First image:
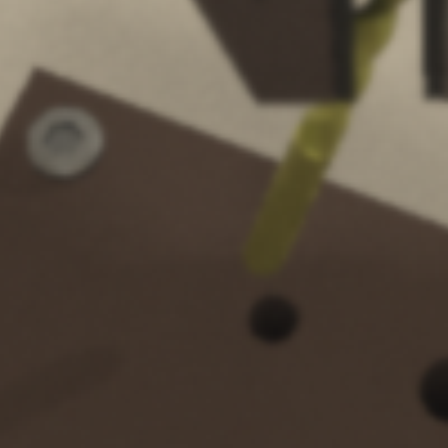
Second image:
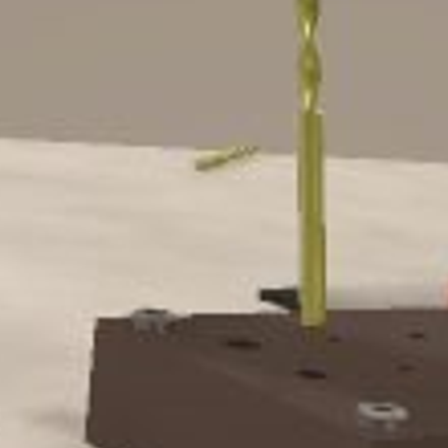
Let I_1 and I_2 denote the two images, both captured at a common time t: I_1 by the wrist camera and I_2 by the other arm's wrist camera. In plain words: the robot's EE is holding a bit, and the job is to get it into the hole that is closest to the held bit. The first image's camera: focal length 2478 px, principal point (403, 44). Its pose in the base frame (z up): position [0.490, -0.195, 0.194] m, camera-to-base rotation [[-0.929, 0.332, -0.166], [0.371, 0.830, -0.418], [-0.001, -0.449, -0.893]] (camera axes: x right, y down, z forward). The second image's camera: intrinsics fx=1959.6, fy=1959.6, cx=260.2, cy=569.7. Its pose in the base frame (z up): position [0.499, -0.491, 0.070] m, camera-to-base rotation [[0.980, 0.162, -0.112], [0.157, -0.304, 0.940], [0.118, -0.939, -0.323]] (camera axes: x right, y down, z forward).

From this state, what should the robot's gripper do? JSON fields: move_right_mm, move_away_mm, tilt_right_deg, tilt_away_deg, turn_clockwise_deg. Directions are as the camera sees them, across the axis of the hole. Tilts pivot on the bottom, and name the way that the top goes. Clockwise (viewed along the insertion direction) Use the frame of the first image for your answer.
{"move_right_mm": 0.1, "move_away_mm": -2.4, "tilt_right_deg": -11, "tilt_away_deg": 5, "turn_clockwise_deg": 0}
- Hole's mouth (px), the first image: (272, 317)
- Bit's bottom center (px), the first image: (262, 256)
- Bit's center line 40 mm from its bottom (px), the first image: (360, 42)
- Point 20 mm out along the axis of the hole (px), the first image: (258, 214)
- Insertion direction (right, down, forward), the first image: [0.00, 0.45, 0.89]
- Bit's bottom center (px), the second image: (313, 326)
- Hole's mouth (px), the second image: (313, 374)
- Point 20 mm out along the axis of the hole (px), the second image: (335, 209)
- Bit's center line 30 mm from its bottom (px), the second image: (308, 67)
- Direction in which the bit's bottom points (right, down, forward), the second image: [0.03, 0.98, 0.19]
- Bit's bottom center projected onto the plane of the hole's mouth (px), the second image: (307, 377)
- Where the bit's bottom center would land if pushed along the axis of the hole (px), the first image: (266, 287)
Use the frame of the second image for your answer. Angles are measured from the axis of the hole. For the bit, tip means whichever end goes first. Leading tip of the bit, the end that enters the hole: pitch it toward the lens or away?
Away
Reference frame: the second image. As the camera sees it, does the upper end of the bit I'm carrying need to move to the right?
Yes
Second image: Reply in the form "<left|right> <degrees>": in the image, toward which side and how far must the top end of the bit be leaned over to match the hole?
right 9
